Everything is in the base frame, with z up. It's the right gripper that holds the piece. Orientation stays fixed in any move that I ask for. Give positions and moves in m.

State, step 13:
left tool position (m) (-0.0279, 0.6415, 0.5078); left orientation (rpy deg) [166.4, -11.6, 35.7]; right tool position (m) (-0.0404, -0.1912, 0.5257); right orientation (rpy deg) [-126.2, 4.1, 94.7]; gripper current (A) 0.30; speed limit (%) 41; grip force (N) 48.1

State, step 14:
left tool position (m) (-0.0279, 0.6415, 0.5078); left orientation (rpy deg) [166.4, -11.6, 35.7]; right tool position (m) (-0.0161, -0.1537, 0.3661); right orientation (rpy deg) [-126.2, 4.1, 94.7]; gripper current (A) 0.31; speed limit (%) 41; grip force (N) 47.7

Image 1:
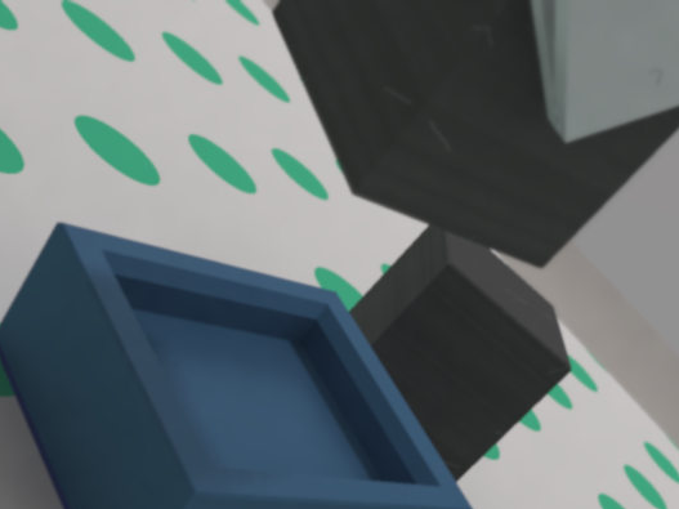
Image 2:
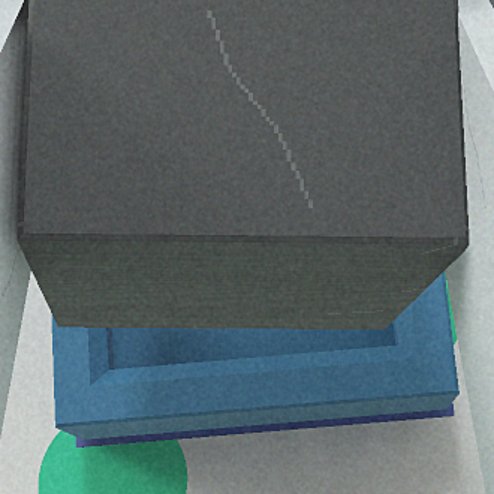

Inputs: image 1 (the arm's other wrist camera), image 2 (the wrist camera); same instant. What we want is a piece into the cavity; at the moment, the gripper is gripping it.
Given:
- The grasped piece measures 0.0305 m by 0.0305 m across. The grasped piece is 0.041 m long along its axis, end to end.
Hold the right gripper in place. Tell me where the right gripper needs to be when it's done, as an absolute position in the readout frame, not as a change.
(-0.0161, -0.1537, 0.3661)
